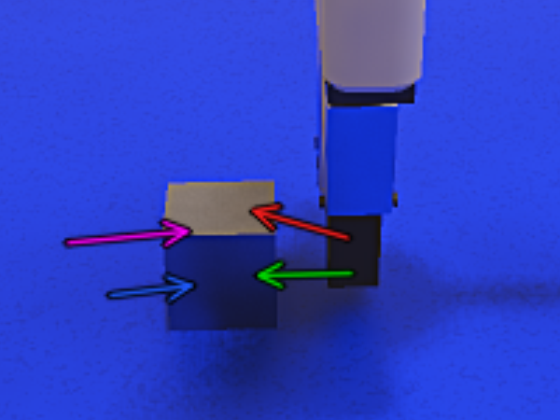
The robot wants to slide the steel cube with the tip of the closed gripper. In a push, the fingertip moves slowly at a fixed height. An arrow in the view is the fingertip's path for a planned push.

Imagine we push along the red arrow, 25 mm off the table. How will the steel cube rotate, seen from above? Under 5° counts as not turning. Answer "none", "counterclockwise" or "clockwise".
counterclockwise
